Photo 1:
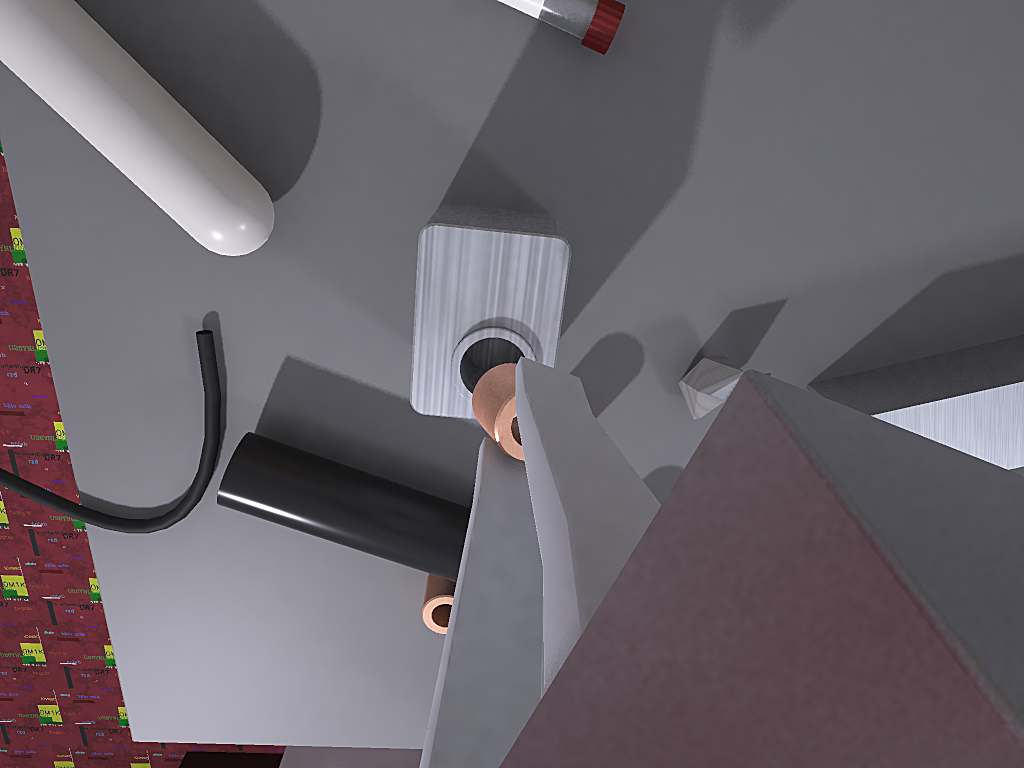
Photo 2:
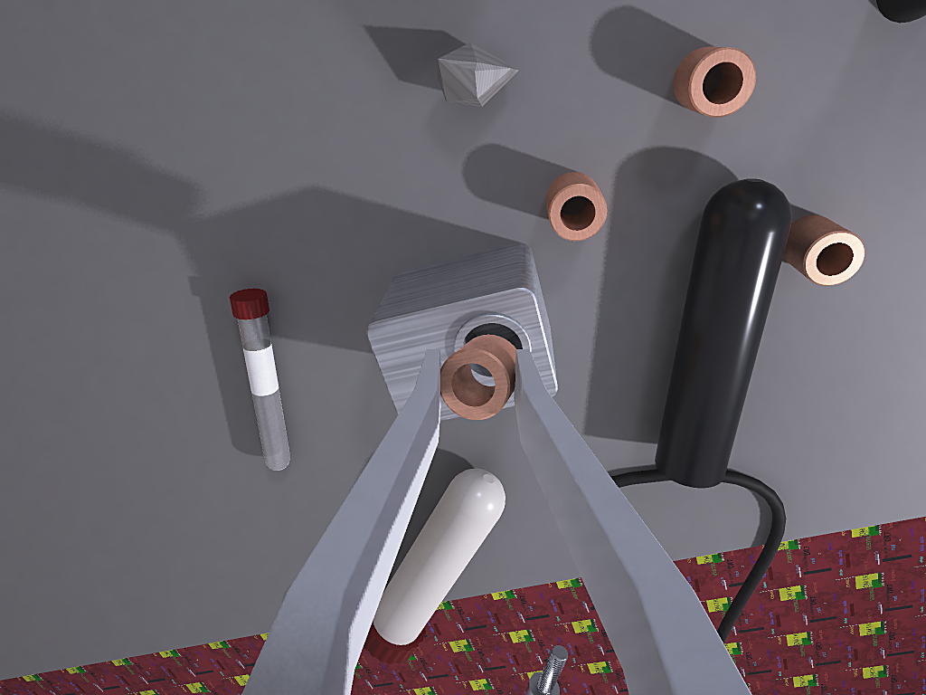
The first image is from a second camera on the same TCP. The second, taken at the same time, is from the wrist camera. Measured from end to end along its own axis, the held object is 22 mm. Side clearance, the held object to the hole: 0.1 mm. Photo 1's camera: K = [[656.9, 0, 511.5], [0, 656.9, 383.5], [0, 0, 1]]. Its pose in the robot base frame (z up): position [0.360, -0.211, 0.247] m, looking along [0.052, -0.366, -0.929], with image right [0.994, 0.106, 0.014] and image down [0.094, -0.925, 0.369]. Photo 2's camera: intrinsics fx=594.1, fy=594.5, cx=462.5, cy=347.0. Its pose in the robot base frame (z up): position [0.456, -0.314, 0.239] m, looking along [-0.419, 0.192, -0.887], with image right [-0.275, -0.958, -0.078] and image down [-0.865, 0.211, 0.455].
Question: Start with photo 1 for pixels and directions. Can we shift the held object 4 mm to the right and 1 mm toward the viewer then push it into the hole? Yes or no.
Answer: No. That move goes the wrong way. Swing the held object's back end 18 degrees to the left and 5 degrees away from the viewer, pivoting on its leading end. Move the held object 4 mm to the left and 1 mm toward the viewer. Then push it straight in.
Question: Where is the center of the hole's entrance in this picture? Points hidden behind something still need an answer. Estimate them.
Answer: [493, 369]
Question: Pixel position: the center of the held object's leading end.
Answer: [507, 398]
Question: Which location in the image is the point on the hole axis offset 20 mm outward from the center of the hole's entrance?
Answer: [492, 394]
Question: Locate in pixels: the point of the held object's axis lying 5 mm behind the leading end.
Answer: [512, 404]
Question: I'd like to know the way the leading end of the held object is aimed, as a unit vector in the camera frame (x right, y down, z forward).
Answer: [-0.32, -0.28, 0.91]
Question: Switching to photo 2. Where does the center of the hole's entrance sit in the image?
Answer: [492, 350]
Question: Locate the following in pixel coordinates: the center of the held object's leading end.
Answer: [489, 367]
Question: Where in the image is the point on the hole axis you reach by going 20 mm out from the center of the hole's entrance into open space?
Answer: [490, 379]
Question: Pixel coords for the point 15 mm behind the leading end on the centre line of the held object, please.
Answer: [479, 378]
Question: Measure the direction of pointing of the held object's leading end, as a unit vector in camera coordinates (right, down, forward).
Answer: [0.26, -0.20, 0.95]
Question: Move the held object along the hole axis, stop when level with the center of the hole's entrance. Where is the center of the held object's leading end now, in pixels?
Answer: [492, 339]
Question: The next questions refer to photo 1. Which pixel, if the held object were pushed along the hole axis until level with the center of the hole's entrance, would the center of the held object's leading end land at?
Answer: [506, 374]
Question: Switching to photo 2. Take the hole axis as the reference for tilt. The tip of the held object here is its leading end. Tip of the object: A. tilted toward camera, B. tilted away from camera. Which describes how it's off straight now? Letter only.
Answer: B
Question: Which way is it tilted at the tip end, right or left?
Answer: right
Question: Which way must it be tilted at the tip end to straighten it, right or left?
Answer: left
